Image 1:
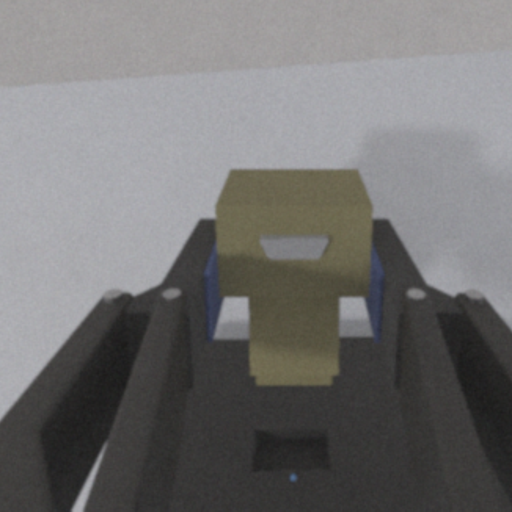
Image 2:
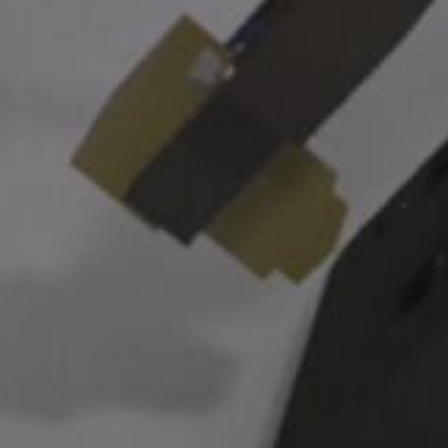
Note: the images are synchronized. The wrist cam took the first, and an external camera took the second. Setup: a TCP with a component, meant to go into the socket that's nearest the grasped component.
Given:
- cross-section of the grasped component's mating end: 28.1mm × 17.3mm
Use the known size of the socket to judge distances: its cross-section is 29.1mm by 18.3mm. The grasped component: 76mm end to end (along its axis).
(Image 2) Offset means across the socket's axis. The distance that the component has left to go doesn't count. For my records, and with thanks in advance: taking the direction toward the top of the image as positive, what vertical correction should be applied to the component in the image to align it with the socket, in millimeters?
+6.4 mm
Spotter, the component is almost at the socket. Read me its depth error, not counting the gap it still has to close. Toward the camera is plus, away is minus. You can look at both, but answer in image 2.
-4.2 mm
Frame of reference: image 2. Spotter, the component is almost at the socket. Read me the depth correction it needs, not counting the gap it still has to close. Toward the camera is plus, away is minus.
+4.2 mm
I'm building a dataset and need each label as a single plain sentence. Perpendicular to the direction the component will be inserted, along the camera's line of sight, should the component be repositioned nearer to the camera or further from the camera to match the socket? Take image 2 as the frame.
It should be repositioned nearer to the camera.
